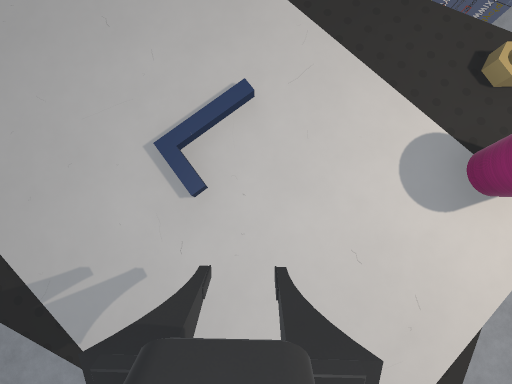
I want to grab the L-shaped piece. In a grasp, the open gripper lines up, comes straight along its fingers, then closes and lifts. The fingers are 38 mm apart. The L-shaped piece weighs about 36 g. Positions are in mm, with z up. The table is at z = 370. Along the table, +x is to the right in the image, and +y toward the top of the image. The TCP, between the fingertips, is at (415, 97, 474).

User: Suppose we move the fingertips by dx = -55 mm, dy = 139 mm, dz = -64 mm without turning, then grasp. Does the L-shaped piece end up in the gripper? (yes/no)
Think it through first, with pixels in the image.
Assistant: Open fingertips: (169, 105) and (209, 105)
Their height above the table: 40 mm
Way in: clear.
Between the pads: nothing. They close 27 mm short of it.
Answer: no
